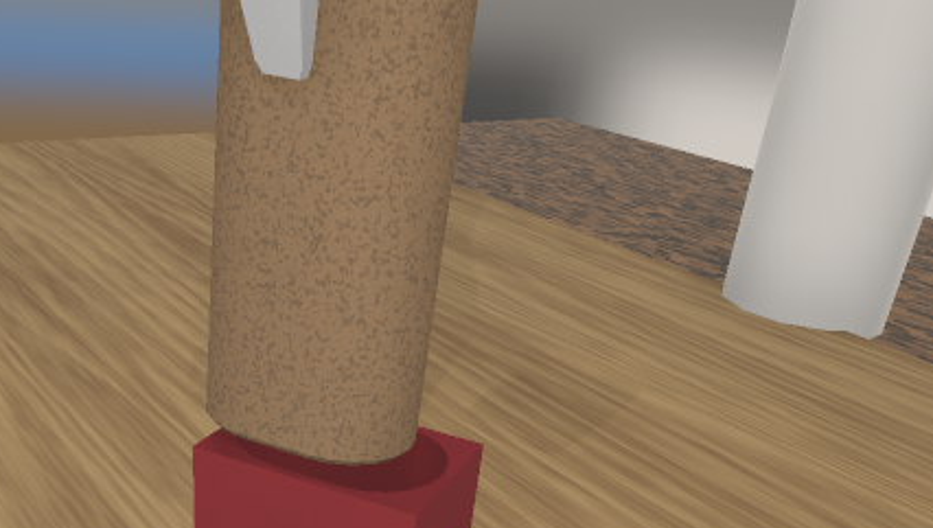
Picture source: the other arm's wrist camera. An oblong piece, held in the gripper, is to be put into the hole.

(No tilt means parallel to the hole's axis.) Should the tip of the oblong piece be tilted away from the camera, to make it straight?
Yes
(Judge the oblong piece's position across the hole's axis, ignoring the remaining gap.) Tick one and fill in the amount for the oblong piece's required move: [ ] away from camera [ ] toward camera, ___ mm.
Toward camera, 2.6 mm
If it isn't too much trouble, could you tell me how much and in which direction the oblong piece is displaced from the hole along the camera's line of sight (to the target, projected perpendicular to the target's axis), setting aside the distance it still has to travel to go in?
2.6 mm away from the camera
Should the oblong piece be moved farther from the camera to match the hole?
No
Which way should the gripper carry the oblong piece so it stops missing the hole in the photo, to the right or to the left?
It should carry it to the right.
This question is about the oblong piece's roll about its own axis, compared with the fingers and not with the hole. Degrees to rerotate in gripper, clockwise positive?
+8°
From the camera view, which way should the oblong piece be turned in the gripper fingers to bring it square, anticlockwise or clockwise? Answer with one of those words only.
clockwise
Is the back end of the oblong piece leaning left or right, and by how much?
Right, 2°
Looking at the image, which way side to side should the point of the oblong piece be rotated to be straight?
Right
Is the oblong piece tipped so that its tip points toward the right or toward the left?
Its tip points toward the left.
